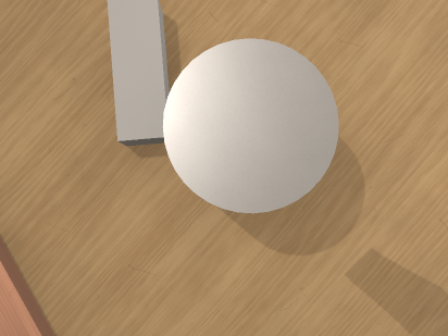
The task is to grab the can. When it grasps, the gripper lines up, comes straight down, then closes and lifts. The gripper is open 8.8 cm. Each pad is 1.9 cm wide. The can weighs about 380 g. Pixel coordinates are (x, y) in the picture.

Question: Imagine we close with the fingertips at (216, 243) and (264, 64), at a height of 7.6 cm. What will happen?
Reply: A finger hits the can on the way in.
